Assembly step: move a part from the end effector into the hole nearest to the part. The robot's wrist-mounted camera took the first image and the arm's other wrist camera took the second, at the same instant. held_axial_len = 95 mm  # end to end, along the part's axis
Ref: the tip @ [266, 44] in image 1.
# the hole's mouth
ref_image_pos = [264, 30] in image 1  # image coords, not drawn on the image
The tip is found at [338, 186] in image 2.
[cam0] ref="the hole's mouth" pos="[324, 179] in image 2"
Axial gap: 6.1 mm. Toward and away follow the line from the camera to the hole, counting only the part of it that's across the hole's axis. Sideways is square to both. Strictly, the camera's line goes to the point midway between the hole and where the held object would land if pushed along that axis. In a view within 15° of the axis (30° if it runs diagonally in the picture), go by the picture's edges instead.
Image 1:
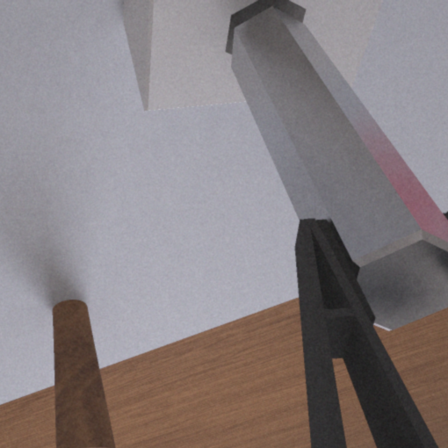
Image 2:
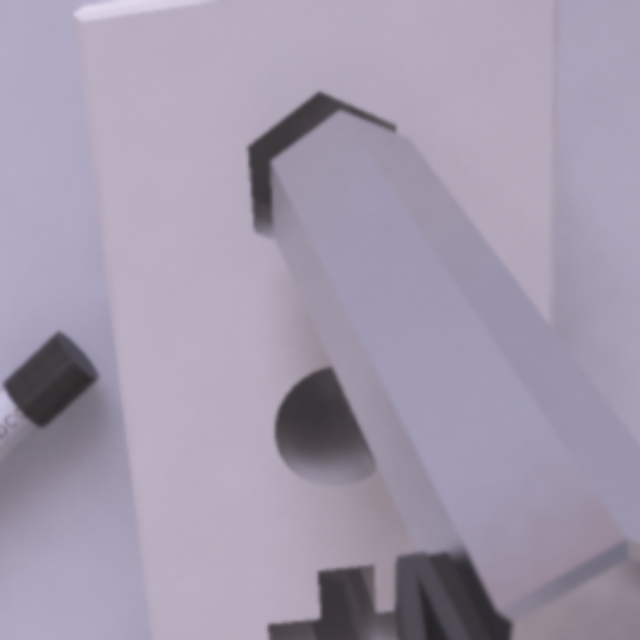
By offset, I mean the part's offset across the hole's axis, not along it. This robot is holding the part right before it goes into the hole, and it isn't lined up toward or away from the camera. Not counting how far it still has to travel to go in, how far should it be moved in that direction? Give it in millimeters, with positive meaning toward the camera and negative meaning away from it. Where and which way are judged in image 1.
-0.7 mm
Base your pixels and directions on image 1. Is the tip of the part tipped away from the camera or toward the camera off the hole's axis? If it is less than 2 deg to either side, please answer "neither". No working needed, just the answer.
away
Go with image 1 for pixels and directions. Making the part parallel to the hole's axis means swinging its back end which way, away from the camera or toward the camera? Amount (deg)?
away, 15 deg
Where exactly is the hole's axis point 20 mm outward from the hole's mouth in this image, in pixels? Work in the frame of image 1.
[285, 78]
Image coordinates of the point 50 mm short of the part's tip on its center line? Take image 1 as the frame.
[321, 140]
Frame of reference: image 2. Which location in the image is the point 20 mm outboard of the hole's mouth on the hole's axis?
[345, 202]
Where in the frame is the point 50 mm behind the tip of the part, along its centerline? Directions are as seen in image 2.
[446, 369]
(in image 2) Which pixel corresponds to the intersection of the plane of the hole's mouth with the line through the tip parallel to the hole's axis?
[332, 179]
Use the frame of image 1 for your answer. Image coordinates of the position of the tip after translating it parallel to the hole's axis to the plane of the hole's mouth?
[260, 30]
